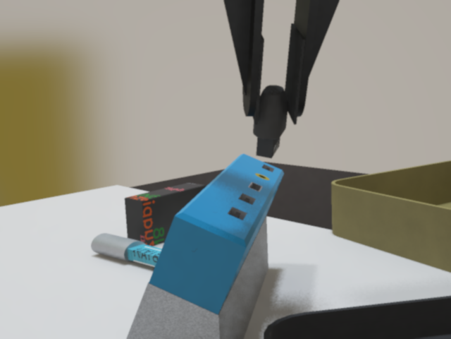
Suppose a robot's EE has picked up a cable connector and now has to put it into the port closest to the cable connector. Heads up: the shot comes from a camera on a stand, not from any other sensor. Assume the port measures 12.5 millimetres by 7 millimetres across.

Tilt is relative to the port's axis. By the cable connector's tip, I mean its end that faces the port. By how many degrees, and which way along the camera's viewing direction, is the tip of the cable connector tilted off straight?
17.1° away from the camera
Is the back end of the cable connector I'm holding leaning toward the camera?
Yes.
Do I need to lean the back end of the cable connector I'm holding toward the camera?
No.
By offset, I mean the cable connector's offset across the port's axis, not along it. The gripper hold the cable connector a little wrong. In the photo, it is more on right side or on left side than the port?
Right side
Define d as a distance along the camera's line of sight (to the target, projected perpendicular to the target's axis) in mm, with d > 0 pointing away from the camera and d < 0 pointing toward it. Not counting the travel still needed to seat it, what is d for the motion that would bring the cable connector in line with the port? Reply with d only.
3
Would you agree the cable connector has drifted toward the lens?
Yes
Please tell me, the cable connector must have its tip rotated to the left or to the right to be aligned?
To the left.
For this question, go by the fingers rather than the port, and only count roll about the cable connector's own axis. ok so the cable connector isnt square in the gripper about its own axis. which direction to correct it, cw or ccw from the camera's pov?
ccw
